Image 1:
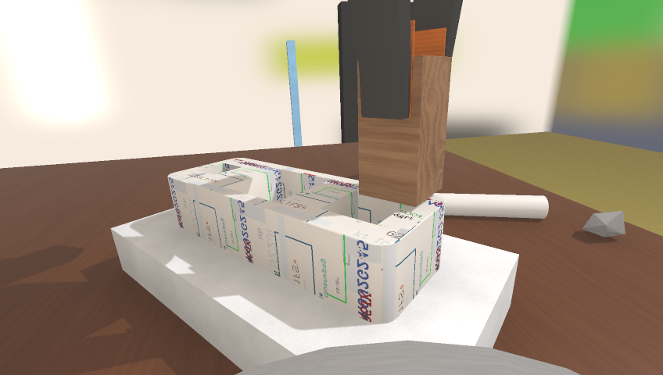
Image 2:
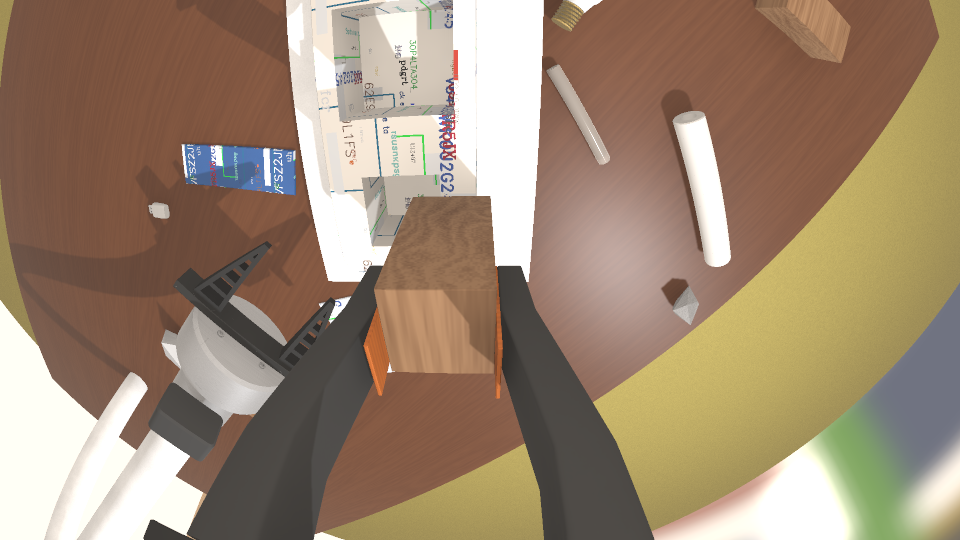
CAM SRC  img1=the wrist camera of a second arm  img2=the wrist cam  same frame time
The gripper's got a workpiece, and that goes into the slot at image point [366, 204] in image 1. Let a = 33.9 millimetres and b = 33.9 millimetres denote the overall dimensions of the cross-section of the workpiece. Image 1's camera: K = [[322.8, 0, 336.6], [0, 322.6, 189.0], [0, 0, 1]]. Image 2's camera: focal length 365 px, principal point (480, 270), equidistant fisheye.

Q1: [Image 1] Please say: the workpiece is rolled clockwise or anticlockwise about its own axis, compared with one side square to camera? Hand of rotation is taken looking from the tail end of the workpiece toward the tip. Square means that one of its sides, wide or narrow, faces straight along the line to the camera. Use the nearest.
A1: clockwise
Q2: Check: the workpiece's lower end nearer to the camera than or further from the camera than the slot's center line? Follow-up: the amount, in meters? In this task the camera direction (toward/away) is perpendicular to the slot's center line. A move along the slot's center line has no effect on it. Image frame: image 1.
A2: 0.0153 m further
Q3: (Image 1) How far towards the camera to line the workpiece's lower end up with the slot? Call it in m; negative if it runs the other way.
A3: 0.0153
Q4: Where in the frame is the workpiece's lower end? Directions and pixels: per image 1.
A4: (401, 191)
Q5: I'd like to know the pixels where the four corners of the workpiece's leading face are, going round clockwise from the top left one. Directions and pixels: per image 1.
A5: (358, 194), (389, 178), (441, 188), (415, 207)
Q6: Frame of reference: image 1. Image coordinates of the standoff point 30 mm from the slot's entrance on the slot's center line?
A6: (365, 149)
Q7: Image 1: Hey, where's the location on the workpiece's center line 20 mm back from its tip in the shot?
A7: (402, 156)
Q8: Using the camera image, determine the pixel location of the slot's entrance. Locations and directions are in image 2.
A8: (403, 212)
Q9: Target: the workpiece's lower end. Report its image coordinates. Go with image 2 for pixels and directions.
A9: (452, 230)
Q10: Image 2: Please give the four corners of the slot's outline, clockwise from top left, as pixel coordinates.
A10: (361, 177), (439, 174), (443, 245), (371, 246)
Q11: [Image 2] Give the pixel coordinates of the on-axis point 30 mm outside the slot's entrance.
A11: (388, 243)
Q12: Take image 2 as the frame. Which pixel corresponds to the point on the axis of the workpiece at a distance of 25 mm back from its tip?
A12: (448, 259)
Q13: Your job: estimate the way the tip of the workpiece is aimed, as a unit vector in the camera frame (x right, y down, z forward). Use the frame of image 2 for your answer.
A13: [0.00, -0.54, 0.84]
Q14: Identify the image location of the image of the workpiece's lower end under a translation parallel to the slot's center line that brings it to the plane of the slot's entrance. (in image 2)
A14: (453, 228)
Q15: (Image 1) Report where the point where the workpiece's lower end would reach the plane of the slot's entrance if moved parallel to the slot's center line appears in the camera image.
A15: (400, 195)
